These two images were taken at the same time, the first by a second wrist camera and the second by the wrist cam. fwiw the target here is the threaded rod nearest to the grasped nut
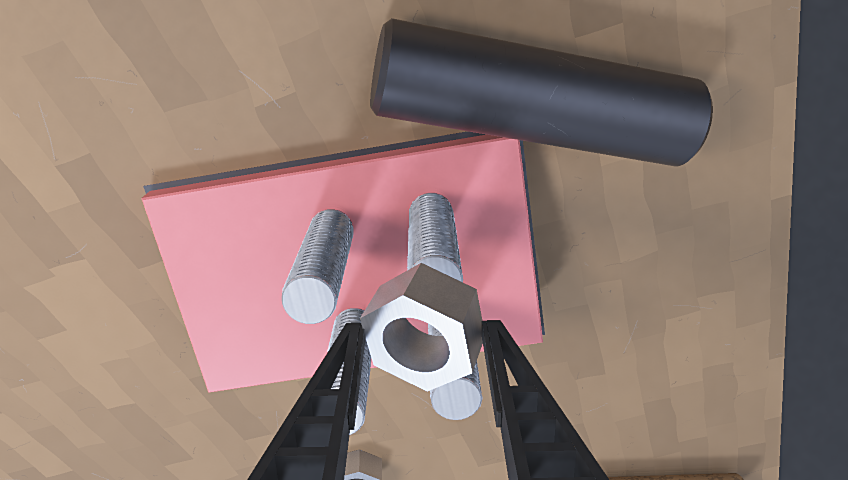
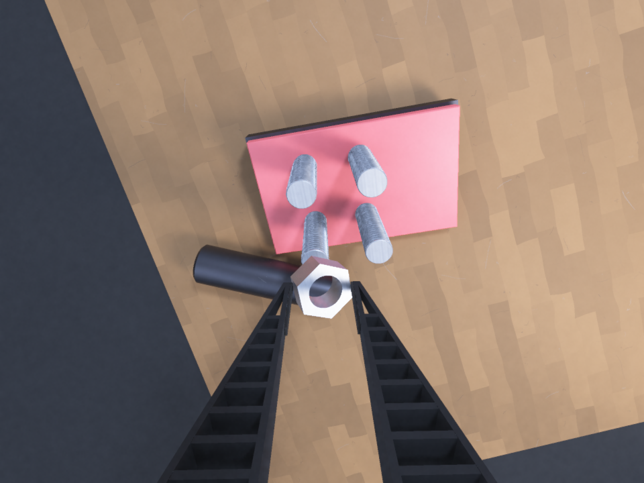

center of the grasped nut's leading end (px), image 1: [432, 310]
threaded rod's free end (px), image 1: [435, 281]
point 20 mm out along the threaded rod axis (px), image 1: [437, 315]
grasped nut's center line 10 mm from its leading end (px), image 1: [420, 335]
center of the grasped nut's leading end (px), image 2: [316, 281]
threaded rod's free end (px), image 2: [315, 261]
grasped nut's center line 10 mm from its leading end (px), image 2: [323, 289]
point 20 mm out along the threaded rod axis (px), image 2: [314, 282]
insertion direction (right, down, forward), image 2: [-0.01, -0.46, 0.89]
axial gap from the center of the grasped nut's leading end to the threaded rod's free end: 1.8 cm
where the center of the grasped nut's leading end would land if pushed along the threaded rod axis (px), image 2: [317, 262]
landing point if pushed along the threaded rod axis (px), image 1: [431, 278]

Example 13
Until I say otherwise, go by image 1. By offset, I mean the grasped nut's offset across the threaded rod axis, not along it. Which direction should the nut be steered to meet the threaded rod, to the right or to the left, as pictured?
It should be steered to the right.

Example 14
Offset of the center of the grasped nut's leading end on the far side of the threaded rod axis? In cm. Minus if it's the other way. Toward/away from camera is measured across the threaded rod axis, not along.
-0.1

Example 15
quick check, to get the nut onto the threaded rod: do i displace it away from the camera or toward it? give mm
away from the camera, 1 mm

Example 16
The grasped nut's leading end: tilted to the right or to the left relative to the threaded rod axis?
right

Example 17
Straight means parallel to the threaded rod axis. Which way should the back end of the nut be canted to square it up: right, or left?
It should be canted right.

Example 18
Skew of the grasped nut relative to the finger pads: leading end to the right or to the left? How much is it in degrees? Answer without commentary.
right, 19°

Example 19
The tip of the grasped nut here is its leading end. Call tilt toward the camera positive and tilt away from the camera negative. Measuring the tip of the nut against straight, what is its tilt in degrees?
+11°

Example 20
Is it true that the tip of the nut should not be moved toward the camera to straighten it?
Yes

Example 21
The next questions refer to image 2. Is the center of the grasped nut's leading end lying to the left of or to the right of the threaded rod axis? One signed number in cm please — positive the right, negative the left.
0.1
